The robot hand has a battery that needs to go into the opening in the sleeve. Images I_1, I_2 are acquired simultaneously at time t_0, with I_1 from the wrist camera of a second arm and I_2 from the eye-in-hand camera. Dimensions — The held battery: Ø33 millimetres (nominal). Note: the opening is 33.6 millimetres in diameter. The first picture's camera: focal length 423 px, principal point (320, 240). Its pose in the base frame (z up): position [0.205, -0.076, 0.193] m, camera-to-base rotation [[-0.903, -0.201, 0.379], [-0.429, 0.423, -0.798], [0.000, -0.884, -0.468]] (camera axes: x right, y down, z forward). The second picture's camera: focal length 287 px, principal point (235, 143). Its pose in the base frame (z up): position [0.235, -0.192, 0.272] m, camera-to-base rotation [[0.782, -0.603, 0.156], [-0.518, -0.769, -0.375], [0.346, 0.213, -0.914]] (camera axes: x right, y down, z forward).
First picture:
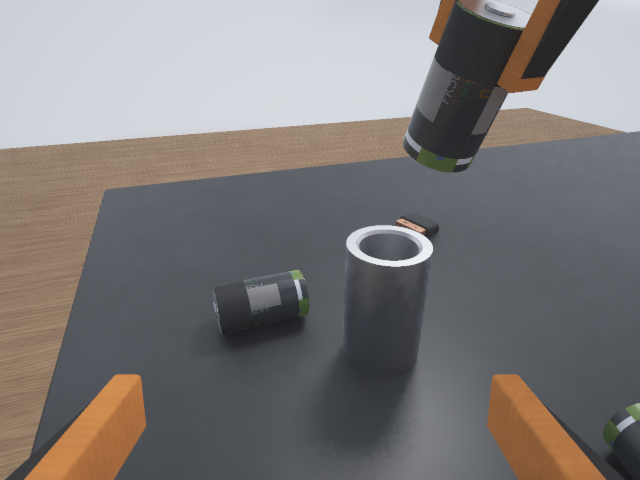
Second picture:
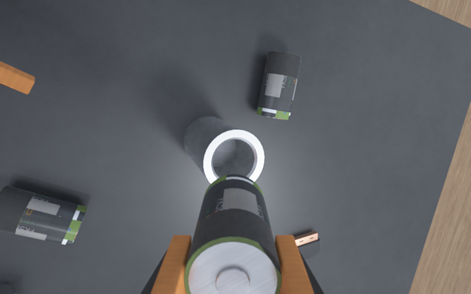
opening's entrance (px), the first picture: (389, 244)
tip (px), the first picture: (436, 151)
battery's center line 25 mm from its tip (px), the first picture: (458, 102)
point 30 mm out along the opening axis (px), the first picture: (393, 194)
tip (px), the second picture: (233, 202)
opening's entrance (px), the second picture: (235, 161)
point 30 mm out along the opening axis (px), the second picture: (250, 173)
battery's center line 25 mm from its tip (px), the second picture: (233, 226)
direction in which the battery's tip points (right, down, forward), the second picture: [0.00, -0.23, 0.97]
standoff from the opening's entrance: 57.9 mm
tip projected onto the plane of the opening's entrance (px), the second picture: (206, 170)
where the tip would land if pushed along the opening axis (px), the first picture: (422, 258)

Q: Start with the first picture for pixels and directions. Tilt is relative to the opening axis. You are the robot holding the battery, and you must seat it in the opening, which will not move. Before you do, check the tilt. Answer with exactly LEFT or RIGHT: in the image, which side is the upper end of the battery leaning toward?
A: RIGHT

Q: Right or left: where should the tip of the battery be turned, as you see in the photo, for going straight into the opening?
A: right

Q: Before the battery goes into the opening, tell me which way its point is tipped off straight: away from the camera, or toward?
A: Away

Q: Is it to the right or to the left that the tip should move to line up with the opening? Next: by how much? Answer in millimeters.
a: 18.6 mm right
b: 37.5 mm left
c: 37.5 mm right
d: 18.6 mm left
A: d

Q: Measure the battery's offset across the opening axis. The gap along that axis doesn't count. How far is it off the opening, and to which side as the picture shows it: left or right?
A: 18.6 mm to the right

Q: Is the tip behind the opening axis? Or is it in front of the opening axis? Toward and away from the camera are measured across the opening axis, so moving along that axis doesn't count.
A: in front

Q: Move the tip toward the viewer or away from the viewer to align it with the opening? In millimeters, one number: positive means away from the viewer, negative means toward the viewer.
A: 12.5
